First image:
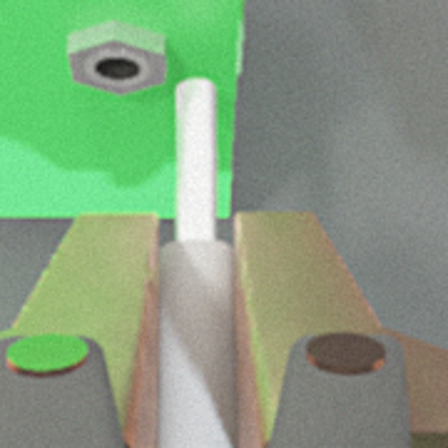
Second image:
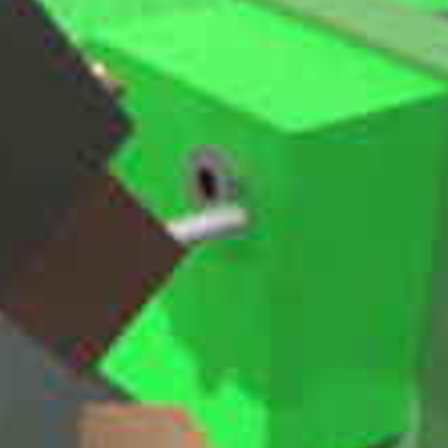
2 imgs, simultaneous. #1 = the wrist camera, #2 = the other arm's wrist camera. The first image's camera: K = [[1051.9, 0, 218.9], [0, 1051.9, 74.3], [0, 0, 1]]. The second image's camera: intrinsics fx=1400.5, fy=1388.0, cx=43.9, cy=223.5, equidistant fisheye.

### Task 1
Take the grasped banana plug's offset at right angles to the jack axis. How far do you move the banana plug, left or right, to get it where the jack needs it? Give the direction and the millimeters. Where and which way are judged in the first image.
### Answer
8.1 mm left
